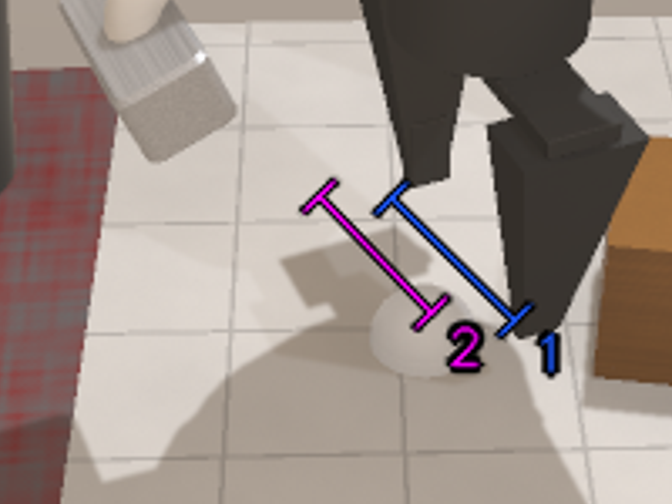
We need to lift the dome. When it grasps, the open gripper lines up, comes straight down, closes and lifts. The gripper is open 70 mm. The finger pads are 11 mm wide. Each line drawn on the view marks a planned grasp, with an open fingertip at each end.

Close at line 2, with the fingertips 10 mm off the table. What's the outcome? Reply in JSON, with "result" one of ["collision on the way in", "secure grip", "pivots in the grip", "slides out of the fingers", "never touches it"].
{"result": "collision on the way in"}
